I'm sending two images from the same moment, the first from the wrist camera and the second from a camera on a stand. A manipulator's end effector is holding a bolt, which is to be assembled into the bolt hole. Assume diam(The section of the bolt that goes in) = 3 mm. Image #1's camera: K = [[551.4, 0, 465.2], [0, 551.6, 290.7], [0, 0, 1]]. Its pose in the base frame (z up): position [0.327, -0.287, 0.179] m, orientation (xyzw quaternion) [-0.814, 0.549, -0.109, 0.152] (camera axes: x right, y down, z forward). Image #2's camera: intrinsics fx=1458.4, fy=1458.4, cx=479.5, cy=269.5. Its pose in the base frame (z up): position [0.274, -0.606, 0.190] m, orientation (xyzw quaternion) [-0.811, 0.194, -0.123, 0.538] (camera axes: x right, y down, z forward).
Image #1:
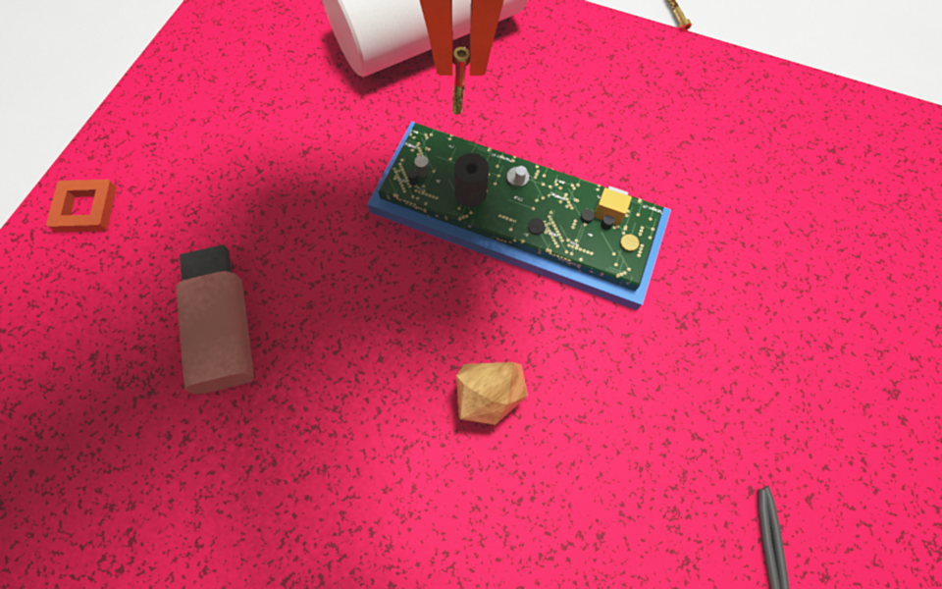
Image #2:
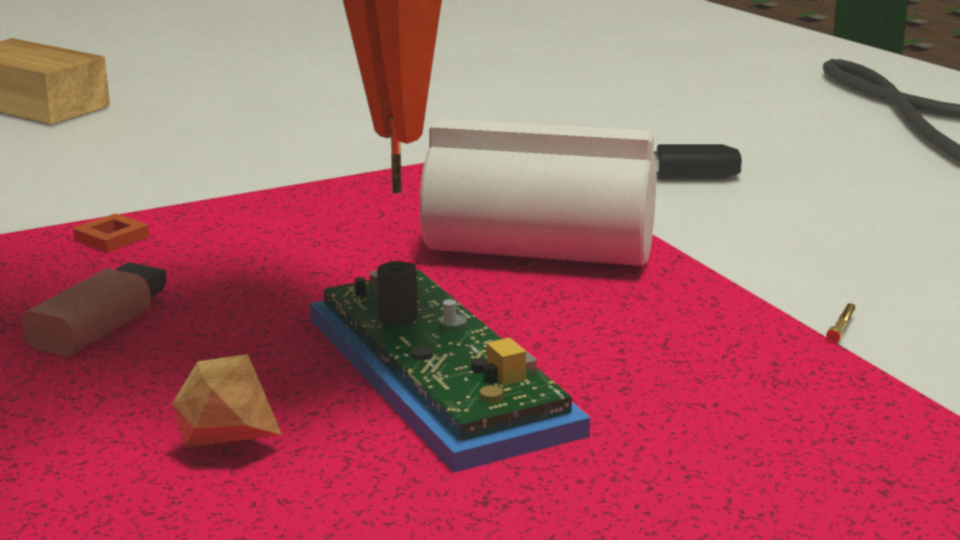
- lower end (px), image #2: (396, 192)
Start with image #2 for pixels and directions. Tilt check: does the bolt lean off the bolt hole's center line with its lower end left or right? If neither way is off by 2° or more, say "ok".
ok
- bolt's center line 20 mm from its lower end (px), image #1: (460, 61)
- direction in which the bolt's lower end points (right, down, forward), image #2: [-0.01, 0.89, 0.45]
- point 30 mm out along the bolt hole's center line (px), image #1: (474, 104)
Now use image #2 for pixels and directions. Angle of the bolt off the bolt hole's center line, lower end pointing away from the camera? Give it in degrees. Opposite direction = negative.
3.8
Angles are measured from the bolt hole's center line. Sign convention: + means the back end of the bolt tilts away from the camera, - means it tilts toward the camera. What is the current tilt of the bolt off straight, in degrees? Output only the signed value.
-3.8
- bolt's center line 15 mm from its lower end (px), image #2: (395, 143)
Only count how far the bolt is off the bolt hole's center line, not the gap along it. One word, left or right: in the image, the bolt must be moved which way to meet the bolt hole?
left
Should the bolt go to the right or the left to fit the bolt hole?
It should go to the left.
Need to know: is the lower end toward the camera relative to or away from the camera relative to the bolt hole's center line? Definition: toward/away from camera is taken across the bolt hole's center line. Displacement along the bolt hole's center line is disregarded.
away
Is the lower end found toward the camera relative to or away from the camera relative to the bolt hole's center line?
away
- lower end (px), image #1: (457, 111)
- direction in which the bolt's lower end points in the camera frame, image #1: [-0.07, 0.33, 0.94]
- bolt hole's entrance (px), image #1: (471, 167)
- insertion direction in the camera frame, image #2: [0.01, 0.92, 0.39]
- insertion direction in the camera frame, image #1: [-0.01, 0.37, 0.93]
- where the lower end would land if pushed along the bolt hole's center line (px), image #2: (399, 258)
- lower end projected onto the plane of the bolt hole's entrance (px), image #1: (457, 152)
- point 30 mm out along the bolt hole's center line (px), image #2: (393, 169)
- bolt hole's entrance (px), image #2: (396, 268)
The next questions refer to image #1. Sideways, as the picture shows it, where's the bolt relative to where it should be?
Too far left
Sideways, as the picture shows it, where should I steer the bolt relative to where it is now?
Further right
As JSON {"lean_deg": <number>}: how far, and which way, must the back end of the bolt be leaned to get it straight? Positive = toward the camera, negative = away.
{"lean_deg": -2.2}
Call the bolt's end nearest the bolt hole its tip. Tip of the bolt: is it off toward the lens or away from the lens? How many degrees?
Away from the lens, 2.2°
